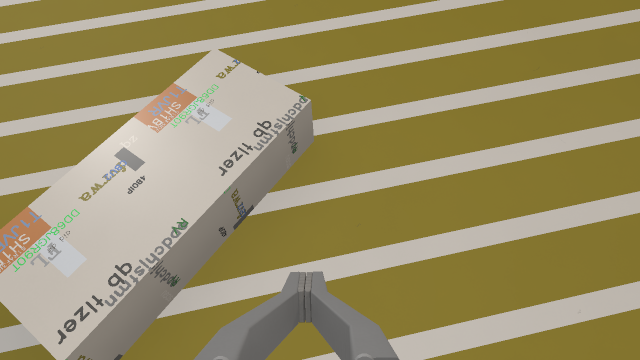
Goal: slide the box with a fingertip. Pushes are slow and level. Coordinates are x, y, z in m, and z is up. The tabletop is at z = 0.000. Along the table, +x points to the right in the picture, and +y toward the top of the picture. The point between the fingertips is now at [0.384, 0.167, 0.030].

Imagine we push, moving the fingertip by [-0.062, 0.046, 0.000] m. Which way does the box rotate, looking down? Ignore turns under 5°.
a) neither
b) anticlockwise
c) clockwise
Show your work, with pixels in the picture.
The push goes from [306, 286] to [171, 188].
In the picture, it goes mostly left.
The center of mass is at [166, 191]. Projected to the push's height, it's at [157, 178].
The push's line passes through the center of mass.
Pushing left, through the center of mass, slides it with almost no turn.
Answer: a

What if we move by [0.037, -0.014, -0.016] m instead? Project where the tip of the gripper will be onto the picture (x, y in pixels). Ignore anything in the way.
[399, 332]
